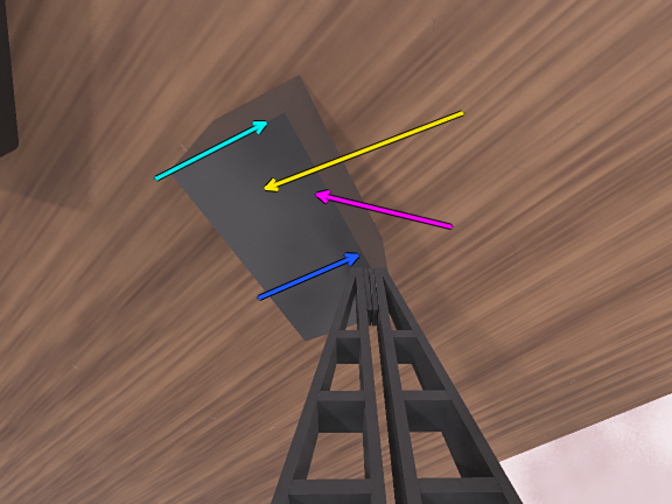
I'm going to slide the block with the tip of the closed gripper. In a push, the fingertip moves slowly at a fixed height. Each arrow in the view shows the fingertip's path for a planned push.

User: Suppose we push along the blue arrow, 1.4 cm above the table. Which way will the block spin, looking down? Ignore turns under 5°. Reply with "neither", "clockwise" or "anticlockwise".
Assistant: anticlockwise
